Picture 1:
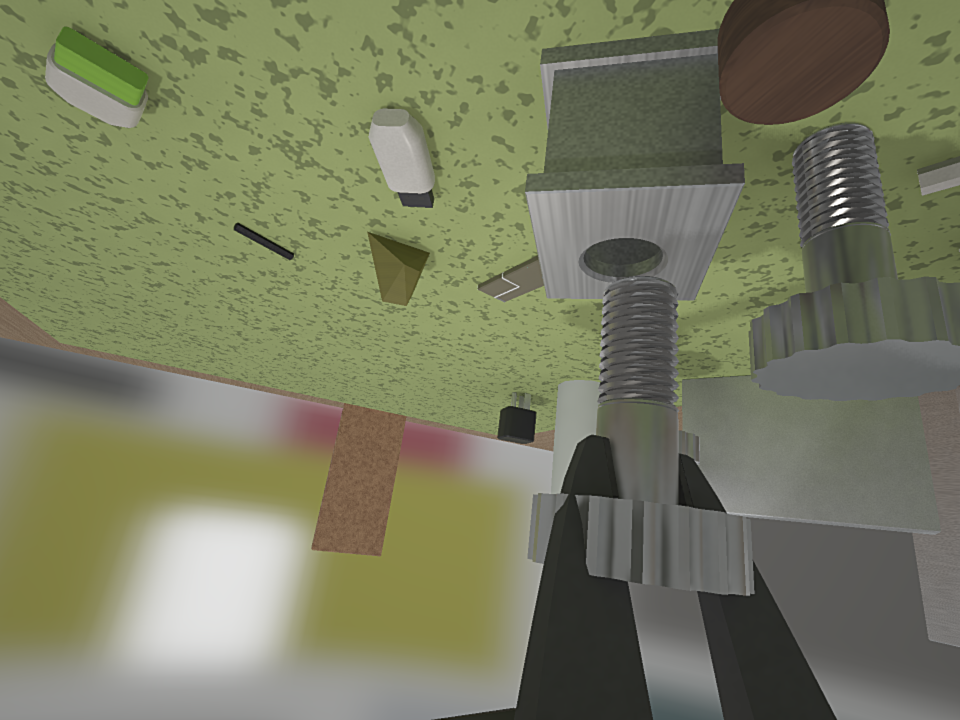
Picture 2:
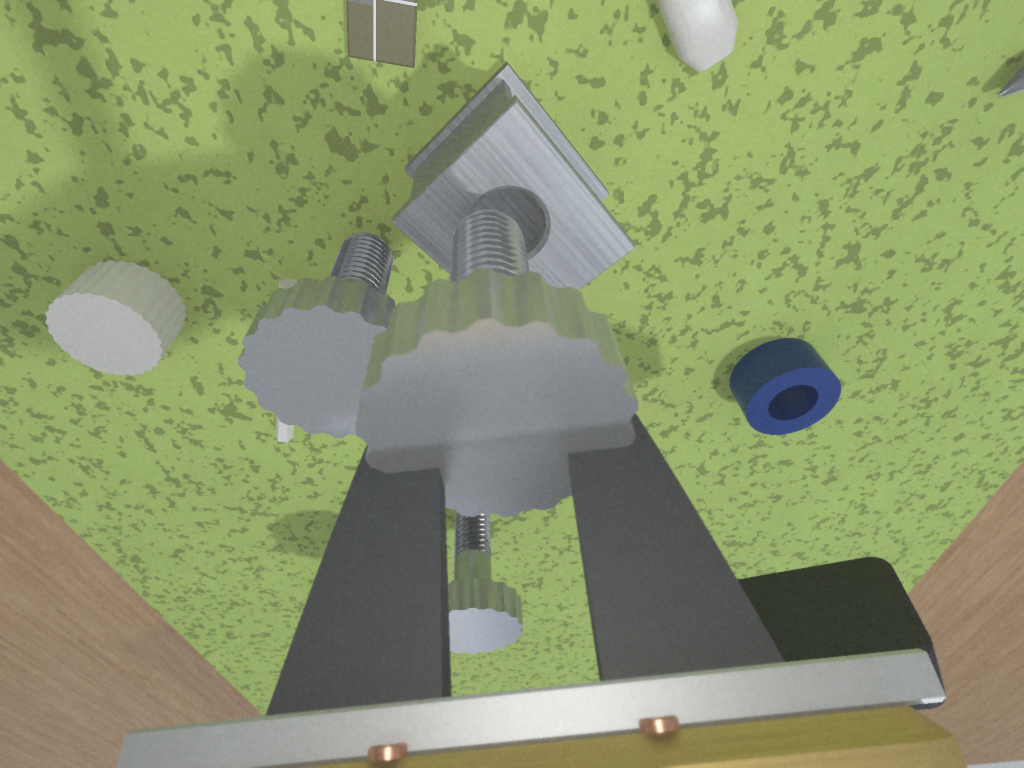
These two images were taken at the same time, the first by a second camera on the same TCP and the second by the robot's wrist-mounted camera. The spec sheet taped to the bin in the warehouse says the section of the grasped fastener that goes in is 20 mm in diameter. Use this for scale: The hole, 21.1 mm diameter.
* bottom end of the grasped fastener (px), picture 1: (639, 292)
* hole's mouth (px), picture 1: (622, 262)
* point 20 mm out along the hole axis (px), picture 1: (619, 329)
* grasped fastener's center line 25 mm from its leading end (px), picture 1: (637, 378)
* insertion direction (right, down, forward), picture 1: [0.13, -0.94, 0.32]
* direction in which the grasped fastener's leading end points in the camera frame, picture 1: [0.13, -0.94, 0.32]
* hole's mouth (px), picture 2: (508, 227)
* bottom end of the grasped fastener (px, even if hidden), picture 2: (488, 242)
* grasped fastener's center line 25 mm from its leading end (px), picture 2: (490, 291)
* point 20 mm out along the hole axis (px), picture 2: (513, 262)
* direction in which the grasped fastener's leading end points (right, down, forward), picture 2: [-0.06, -0.66, 0.75]
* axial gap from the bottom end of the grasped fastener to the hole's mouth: 7 mm
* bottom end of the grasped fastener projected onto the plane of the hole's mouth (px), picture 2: (487, 230)
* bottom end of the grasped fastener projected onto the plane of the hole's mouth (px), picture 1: (640, 268)

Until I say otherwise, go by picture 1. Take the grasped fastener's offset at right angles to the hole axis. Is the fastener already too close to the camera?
No

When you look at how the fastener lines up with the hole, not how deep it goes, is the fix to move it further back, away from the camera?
No

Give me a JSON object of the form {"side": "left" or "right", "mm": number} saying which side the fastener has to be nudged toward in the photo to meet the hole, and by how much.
{"side": "left", "mm": 5}

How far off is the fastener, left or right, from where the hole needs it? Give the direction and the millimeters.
5 mm right

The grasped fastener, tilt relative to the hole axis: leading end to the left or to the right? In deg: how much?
0°

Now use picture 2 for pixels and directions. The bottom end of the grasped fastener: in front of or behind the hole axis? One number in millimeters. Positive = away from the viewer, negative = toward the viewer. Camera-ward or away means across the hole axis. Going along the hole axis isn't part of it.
0

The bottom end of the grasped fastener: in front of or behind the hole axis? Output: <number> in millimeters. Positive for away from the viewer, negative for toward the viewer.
0

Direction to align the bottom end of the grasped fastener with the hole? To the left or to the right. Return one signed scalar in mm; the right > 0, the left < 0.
6
